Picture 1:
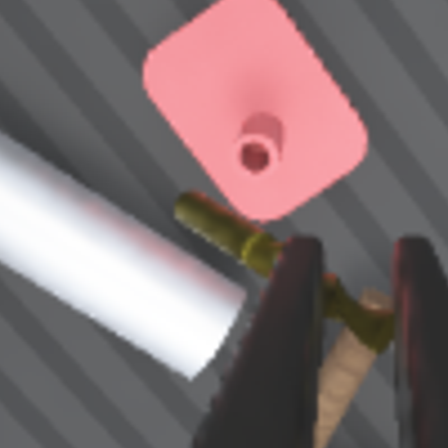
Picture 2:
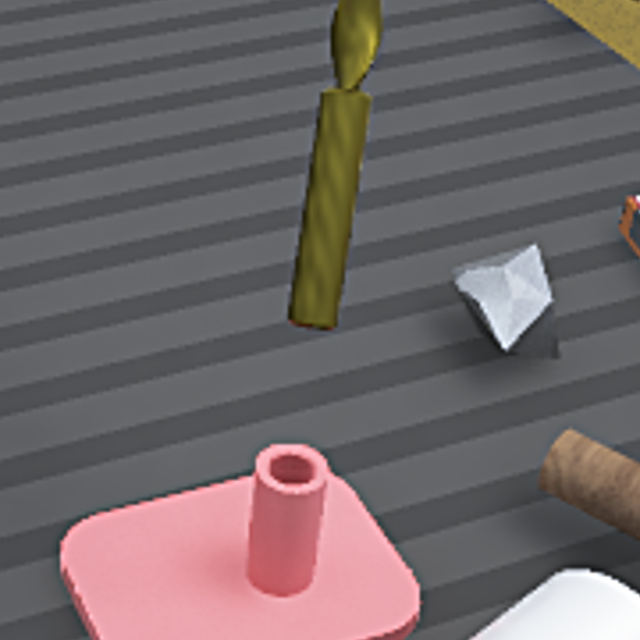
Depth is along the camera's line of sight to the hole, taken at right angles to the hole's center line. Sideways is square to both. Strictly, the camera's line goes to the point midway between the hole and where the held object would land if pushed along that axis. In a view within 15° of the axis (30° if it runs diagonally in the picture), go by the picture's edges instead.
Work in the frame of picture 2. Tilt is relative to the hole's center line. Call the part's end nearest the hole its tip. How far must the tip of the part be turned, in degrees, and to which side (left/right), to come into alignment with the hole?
2 degrees, right
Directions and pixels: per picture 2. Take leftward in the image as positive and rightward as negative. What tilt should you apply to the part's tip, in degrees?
-2°
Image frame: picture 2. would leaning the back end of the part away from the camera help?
no
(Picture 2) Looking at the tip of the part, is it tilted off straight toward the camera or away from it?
Toward
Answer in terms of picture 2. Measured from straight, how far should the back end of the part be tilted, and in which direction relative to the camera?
32°, toward the camera
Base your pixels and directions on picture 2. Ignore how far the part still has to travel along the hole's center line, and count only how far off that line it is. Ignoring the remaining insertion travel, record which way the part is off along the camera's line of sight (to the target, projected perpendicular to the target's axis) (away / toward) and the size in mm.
Toward, 9.4 mm
